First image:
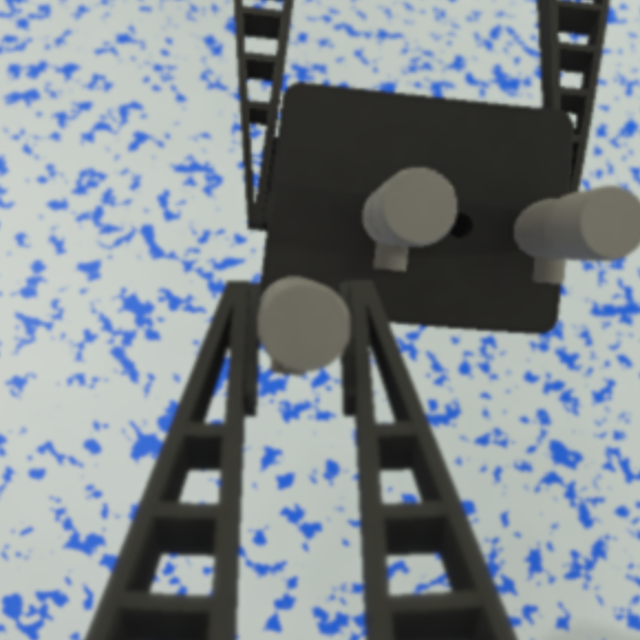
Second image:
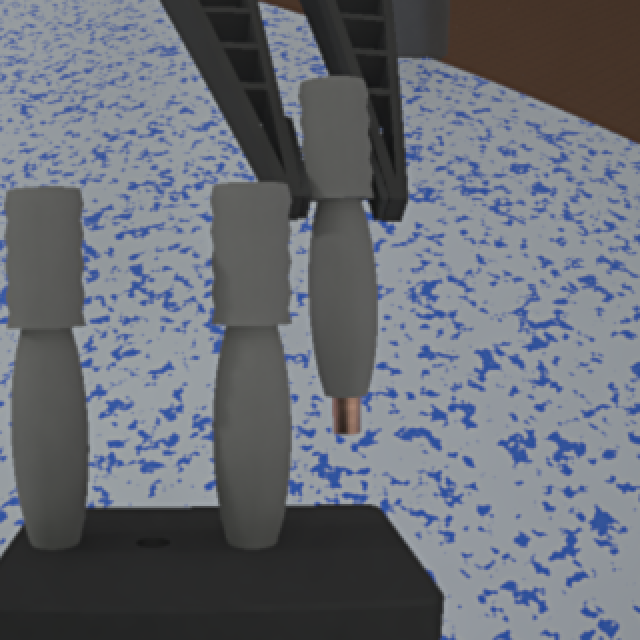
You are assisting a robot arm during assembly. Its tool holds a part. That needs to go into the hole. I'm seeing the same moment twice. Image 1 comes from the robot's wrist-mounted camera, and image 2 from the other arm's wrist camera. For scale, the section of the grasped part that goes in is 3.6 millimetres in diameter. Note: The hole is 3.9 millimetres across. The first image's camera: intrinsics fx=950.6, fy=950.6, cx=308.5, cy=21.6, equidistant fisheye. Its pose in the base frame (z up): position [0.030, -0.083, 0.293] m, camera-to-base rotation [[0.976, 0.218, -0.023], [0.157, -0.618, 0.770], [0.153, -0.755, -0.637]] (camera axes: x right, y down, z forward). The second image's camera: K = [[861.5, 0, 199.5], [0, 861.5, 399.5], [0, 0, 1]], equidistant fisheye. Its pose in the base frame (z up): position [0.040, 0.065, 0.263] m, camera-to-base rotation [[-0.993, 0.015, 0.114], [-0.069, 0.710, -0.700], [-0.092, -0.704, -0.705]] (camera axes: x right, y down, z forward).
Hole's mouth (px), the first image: (460, 225)
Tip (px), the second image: (347, 432)
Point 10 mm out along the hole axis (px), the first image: (472, 223)
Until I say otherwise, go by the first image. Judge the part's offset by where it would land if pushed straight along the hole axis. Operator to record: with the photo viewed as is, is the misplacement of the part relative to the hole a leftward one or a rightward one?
Leftward
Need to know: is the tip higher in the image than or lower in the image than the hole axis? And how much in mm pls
11.3 mm lower
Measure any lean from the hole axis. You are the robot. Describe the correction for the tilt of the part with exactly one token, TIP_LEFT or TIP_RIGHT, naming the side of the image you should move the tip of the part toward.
TIP_RIGHT
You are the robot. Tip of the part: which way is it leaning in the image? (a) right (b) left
b
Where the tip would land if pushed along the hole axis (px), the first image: (290, 302)
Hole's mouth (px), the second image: (153, 542)
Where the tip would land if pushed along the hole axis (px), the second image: (345, 506)
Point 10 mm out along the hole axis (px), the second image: (150, 456)
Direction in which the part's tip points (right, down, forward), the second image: [0.05, 0.99, 0.16]
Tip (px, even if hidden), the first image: (290, 305)
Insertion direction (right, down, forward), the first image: [-0.01, 0.24, 0.97]
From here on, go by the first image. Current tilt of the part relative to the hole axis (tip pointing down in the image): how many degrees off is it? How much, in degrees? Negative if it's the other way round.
+1
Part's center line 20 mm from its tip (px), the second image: (342, 274)
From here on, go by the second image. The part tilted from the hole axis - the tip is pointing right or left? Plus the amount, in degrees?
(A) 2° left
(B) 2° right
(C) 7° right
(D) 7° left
B
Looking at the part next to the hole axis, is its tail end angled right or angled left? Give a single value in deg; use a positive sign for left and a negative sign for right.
+2
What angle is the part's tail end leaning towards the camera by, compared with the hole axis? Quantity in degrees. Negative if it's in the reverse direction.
+1
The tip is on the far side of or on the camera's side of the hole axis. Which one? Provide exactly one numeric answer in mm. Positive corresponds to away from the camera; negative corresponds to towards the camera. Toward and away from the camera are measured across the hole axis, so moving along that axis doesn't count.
+15.5
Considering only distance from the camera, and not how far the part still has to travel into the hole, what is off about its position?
It is too far from the camera
